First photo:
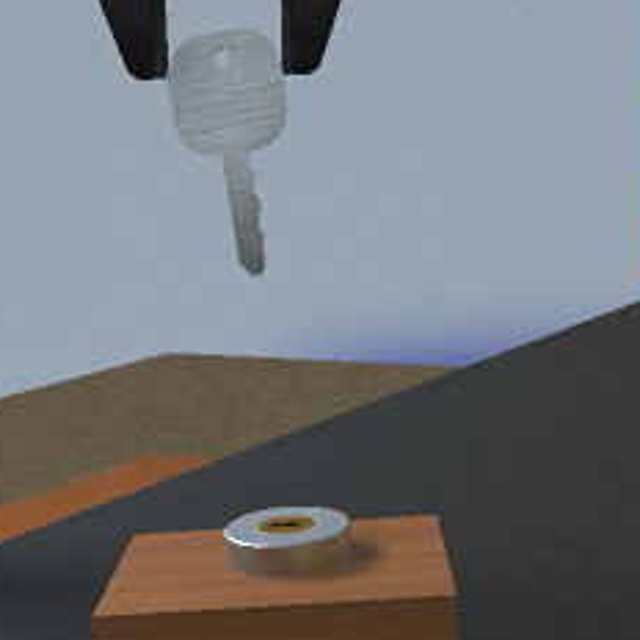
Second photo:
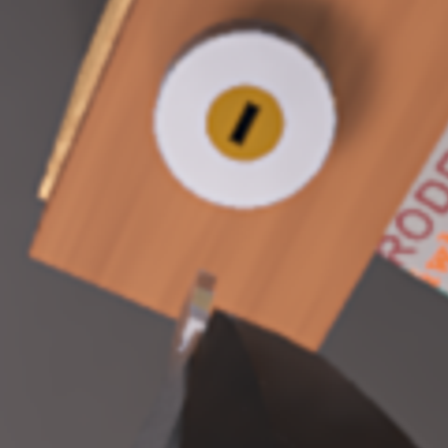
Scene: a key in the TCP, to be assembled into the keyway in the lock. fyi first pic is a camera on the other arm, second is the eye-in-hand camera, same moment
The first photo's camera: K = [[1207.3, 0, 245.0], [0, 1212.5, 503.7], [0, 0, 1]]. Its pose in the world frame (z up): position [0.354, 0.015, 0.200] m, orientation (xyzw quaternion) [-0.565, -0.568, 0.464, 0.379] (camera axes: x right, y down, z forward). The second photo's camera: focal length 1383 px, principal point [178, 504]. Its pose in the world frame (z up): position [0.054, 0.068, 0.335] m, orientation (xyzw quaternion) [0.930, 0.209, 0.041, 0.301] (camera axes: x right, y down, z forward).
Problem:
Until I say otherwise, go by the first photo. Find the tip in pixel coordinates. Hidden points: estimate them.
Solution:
[258, 275]

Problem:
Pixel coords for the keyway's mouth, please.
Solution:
[286, 524]

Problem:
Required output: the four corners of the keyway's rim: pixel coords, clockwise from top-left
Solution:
[271, 524], [302, 522], [301, 525], [270, 527]

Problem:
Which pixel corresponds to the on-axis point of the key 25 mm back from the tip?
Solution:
[238, 159]

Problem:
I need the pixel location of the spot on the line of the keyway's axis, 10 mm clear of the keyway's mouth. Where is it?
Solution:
[282, 483]

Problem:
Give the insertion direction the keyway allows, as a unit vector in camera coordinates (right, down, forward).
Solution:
[0.09, 0.95, 0.28]

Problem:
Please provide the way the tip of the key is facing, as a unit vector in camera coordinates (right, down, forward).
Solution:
[0.17, 0.96, 0.22]

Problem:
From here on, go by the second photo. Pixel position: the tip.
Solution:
[203, 277]

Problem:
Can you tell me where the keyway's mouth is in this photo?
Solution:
[244, 123]

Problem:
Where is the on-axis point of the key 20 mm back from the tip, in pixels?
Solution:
[183, 360]

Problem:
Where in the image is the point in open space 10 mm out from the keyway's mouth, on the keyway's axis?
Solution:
[244, 146]

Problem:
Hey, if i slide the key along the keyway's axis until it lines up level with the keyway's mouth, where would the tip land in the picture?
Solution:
[216, 122]

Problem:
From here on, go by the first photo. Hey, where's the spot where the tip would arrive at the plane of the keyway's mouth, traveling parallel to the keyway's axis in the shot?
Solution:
[279, 519]

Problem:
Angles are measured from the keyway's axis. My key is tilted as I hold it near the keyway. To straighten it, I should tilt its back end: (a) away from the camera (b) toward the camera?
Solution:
b

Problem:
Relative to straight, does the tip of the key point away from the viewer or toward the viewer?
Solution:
toward

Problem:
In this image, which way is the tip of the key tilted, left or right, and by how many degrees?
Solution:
Right, 5 degrees

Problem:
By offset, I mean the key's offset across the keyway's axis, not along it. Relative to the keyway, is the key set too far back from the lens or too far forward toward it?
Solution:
Too far back from the lens, 4.5 mm.

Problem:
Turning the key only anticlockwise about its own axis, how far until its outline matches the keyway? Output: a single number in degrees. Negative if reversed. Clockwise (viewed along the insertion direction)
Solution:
-1

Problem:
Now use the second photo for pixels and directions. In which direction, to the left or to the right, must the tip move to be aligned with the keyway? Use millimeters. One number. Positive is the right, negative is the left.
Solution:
+4.7

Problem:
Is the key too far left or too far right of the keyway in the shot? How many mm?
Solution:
Left, 4.7 mm

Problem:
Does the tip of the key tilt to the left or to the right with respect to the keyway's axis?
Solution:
Right

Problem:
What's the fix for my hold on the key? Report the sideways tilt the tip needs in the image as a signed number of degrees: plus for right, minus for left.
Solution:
-5°

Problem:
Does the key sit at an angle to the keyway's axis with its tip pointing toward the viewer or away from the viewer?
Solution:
Toward

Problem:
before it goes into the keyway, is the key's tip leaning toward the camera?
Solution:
yes
